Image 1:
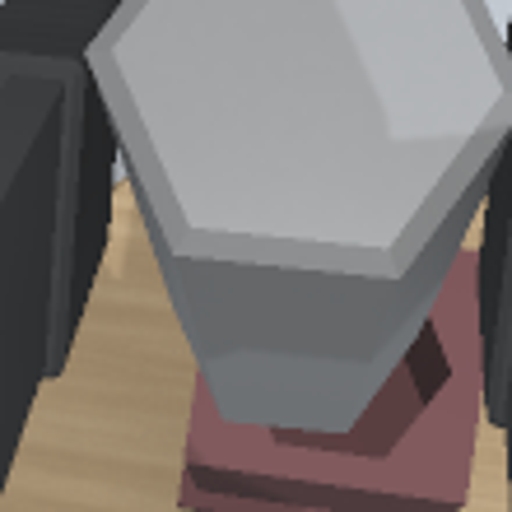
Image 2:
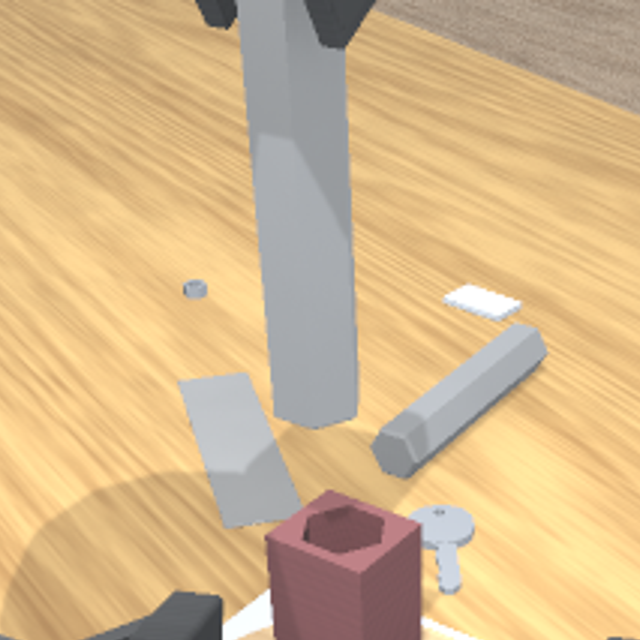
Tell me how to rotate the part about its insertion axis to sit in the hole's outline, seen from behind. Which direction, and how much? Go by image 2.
Clockwise, 3 degrees

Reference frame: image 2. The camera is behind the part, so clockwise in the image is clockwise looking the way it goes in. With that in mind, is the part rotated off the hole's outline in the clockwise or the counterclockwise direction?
It's rotated off in the counterclockwise direction.

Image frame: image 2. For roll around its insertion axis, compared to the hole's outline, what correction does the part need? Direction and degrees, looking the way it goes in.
Clockwise 3°

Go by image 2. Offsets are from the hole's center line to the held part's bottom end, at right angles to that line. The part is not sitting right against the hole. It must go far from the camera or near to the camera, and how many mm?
Near to the camera, by 1.9 mm.

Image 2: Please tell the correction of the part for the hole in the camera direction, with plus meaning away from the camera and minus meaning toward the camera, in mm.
-1.9 mm

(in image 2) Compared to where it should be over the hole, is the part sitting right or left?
left

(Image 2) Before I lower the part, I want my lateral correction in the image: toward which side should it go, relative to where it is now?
The right.

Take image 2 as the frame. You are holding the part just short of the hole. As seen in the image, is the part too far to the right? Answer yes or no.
No
